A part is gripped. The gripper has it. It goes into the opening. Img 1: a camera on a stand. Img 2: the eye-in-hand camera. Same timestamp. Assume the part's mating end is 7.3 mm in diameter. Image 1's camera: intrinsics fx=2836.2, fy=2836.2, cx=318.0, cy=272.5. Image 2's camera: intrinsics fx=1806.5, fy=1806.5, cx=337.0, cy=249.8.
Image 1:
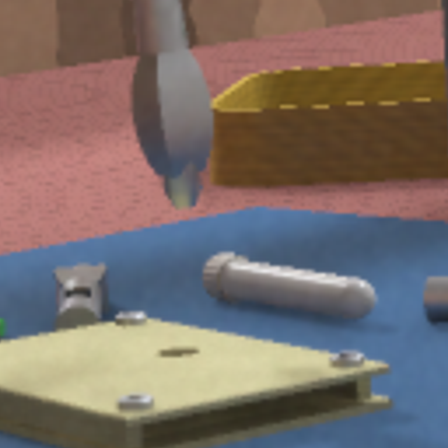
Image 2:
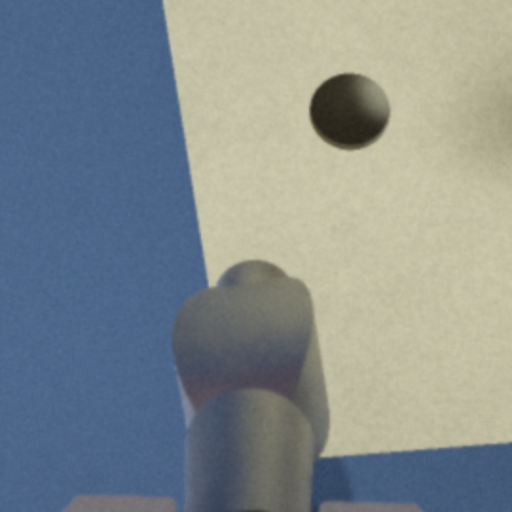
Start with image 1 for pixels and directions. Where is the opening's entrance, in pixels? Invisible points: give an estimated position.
(177, 352)

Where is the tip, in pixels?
(185, 206)

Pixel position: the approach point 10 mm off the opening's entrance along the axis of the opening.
(174, 299)

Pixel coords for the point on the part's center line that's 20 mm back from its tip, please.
(170, 102)

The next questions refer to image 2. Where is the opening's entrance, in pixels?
(349, 112)

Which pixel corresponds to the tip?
(255, 281)

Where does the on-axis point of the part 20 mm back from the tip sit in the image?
(251, 385)

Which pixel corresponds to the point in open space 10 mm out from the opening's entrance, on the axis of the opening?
(345, 145)

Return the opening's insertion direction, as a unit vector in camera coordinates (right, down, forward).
[0.05, -0.39, 0.92]

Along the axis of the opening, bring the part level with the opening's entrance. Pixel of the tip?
(277, 179)

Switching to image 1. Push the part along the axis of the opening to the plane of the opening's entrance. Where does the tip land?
(195, 341)

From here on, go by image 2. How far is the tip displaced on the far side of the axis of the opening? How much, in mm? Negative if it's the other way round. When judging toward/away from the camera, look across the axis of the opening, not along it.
+9

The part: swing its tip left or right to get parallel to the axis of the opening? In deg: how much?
4.3° right

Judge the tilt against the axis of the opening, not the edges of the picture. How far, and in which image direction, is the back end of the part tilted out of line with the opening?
4.3° to the right

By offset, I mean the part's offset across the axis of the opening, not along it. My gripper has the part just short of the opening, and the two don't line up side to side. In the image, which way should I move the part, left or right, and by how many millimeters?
Right, 6 mm

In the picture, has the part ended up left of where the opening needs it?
Yes
